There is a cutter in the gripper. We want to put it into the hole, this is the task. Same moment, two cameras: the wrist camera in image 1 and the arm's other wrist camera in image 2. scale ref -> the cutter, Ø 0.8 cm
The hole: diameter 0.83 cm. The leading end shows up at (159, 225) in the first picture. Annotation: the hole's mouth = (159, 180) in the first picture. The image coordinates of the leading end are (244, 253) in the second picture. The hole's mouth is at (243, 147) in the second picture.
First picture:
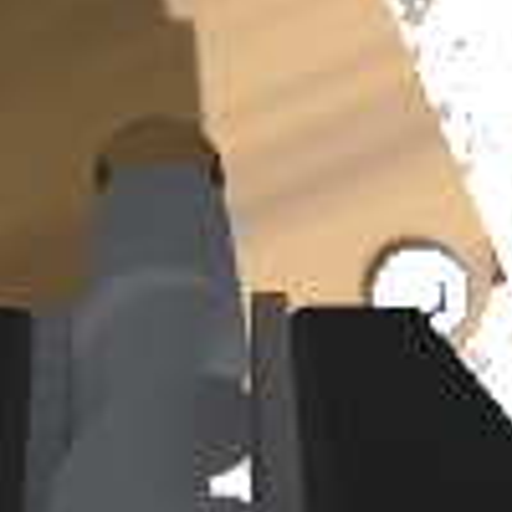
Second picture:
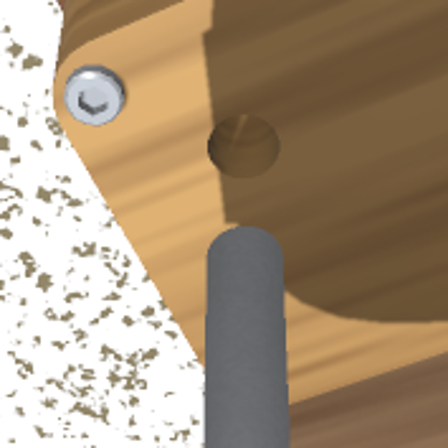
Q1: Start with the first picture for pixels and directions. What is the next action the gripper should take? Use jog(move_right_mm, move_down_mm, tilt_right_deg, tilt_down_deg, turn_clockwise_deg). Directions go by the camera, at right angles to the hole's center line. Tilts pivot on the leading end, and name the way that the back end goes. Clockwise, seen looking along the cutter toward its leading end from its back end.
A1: jog(0.0, 0.0, 0, 0, 0)
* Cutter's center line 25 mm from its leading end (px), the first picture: (159, 295)
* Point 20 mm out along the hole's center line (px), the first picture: (159, 223)
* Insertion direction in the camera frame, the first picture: [0.02, -0.13, 0.99]
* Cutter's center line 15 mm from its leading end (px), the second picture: (245, 344)
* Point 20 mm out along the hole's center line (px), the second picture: (244, 250)
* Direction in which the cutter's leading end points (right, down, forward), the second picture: [0.01, -0.72, 0.69]
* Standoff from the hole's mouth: 20.6 mm
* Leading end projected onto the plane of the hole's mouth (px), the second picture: (243, 147)
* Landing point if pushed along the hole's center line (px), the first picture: (159, 180)
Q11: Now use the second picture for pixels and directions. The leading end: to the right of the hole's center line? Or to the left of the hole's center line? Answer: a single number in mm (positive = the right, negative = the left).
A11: 0.0
